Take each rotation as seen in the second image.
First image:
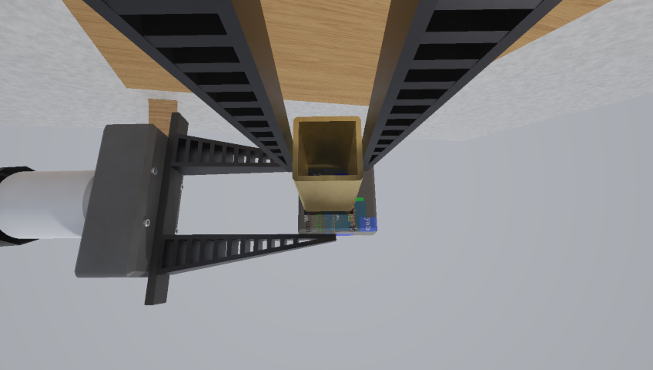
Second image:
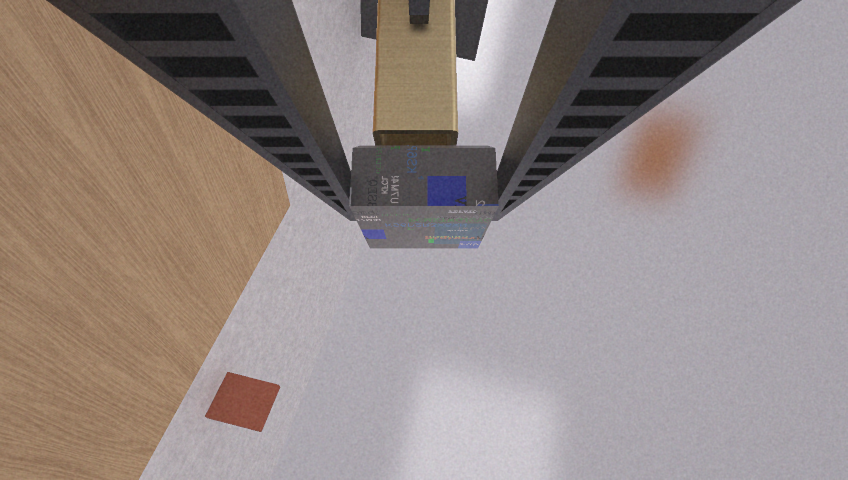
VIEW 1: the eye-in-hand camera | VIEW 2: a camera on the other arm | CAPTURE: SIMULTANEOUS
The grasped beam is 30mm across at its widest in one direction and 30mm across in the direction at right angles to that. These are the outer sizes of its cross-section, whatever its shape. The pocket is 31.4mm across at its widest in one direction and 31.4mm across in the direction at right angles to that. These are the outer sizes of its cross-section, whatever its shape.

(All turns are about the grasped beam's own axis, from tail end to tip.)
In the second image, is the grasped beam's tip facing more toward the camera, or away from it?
Toward
